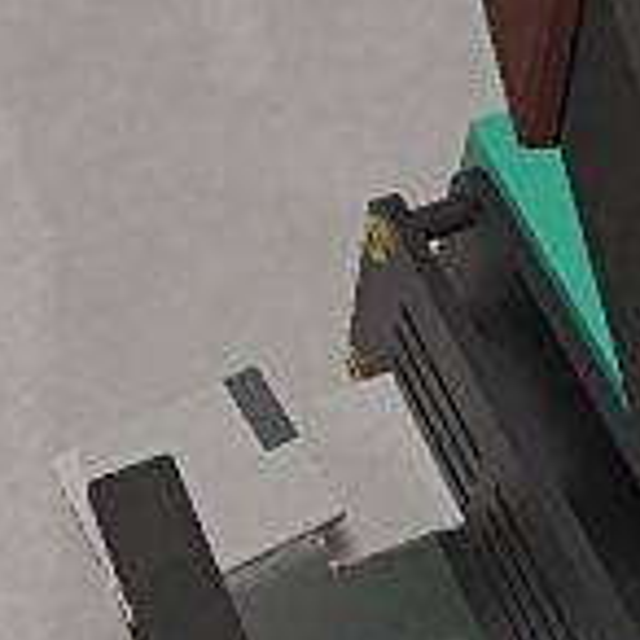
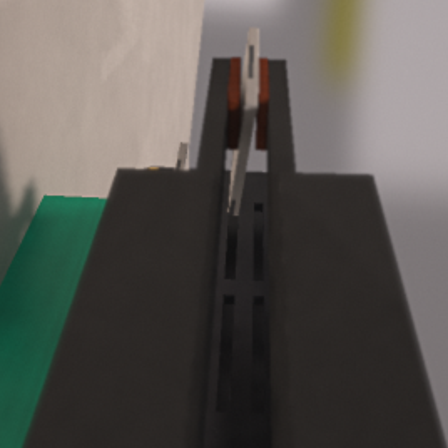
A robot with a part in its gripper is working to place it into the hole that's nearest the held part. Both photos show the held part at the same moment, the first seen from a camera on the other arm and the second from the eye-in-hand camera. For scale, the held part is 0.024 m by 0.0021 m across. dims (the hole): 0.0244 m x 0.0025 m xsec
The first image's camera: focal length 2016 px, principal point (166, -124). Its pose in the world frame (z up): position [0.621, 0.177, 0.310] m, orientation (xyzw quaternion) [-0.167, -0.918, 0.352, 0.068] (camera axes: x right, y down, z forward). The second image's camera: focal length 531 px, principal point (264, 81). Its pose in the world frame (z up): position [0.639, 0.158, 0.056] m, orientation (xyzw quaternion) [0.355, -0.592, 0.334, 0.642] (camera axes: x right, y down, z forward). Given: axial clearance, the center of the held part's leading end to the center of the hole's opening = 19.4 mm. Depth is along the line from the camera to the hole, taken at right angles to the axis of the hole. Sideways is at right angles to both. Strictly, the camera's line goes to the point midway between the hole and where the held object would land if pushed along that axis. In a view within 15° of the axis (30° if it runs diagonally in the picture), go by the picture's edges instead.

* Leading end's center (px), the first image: (299, 439)
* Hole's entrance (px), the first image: (434, 403)
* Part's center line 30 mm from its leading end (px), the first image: (102, 533)
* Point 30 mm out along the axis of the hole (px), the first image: (231, 475)
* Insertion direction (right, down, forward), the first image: [0.94, -0.26, 0.24]
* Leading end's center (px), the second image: (235, 172)
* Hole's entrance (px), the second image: (232, 237)
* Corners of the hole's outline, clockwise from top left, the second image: (229, 201), (238, 201), (235, 279), (224, 279)
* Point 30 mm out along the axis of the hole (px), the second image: (238, 140)
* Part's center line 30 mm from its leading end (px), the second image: (251, 70)
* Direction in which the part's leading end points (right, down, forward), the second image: [-0.14, 0.77, 0.63]
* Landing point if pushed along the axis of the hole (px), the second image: (231, 232)
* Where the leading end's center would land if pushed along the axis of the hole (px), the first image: (429, 393)
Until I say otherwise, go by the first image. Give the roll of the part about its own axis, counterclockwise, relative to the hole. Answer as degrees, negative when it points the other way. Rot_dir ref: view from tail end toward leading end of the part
0
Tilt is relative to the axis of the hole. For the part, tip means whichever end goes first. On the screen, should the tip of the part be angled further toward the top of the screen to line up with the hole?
No
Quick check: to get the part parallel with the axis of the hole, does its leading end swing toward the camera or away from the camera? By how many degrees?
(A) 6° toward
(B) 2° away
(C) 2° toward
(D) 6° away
A
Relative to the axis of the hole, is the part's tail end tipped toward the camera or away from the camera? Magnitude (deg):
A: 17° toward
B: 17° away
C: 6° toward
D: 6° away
C
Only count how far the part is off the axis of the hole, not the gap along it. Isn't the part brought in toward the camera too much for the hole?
No
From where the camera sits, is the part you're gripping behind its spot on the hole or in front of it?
Behind
